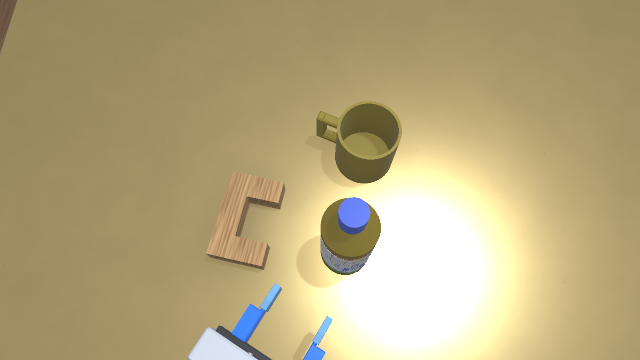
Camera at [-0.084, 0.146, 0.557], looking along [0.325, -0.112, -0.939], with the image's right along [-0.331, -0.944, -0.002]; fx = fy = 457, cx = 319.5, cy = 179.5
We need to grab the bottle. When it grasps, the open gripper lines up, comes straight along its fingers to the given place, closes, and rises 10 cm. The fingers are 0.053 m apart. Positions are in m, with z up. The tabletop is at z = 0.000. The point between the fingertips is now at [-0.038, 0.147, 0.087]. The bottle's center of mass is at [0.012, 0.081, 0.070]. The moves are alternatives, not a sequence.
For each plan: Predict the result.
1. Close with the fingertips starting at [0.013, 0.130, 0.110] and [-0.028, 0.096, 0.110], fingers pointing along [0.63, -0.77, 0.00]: The fingers miss it, and close on air.
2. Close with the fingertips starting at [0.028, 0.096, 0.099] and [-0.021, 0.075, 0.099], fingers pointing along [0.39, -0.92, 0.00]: A finger hits the bottle on the way in.
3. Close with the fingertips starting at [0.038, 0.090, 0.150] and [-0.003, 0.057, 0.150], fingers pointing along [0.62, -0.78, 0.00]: It's held firmly, and lifts cleanly.
